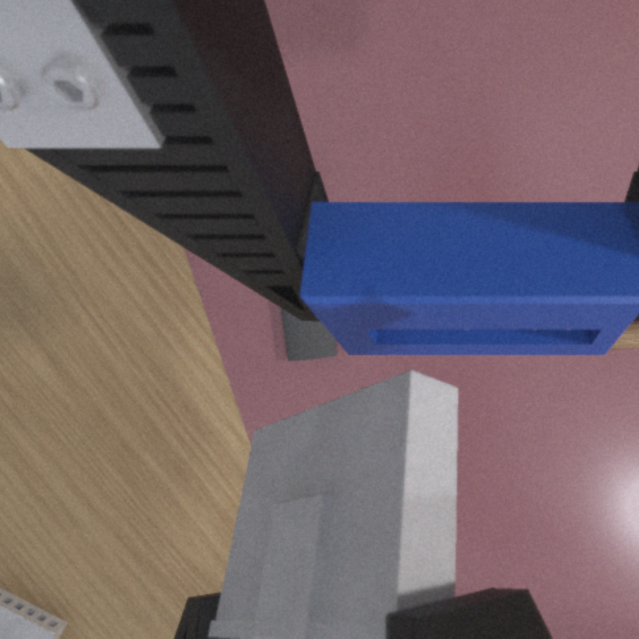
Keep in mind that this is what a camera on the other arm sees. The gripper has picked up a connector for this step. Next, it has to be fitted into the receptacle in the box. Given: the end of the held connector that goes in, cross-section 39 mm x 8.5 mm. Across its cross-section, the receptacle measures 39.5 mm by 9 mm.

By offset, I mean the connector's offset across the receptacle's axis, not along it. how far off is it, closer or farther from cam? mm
closer, 5.6 mm
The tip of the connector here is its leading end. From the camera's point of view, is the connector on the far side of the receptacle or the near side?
The near side
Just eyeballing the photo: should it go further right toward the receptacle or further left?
It should go further right.
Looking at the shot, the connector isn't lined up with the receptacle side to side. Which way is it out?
Left
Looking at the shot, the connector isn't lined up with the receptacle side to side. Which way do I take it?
Right
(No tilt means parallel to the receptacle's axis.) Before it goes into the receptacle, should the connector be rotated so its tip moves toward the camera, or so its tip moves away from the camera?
It should be rotated so its tip moves toward the camera.
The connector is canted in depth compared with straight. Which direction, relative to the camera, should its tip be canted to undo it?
Toward the camera
